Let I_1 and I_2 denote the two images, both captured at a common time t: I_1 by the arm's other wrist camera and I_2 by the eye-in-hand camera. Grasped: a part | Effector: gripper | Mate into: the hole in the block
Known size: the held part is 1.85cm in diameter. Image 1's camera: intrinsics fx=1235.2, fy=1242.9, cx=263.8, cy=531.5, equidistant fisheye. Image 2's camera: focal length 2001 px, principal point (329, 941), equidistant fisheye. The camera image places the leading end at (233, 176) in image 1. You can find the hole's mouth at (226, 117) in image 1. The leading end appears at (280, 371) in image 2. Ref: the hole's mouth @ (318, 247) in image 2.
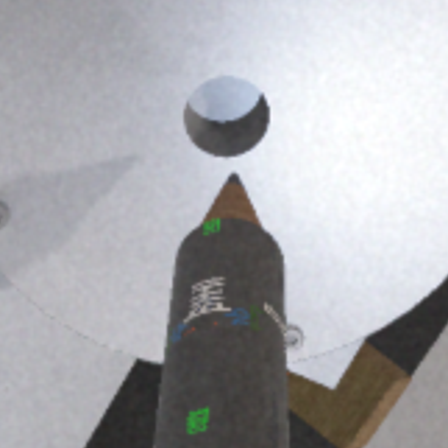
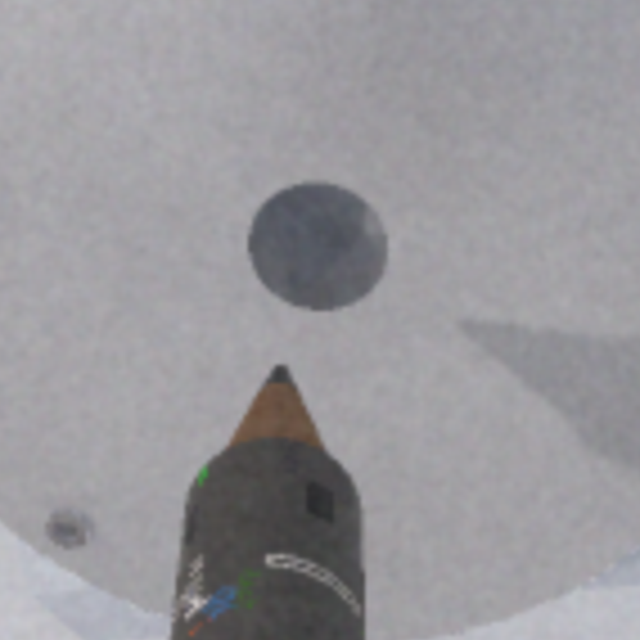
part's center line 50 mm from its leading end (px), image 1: (227, 315)
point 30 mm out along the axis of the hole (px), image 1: (232, 163)
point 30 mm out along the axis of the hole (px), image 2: (289, 340)
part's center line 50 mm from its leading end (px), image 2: (269, 594)
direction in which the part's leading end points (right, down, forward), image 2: [0.00, -0.67, 0.74]
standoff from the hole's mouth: 38 mm
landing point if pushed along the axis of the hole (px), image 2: (318, 248)
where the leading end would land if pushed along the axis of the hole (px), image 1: (226, 116)

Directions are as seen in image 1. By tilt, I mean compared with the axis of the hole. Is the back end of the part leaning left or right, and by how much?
Left, 4.3°

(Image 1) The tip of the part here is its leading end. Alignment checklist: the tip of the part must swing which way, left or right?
left

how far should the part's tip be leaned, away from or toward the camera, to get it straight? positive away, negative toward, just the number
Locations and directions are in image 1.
+4.9°

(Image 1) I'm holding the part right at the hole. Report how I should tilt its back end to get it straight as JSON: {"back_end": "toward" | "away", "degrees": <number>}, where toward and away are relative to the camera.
{"back_end": "toward", "degrees": 4.9}

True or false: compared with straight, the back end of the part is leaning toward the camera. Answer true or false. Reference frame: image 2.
true

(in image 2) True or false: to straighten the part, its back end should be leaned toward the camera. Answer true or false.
false

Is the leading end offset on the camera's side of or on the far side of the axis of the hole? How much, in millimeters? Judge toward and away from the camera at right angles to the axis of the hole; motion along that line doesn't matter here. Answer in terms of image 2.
0 mm

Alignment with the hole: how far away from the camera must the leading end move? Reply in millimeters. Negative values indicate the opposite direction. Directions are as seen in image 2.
0
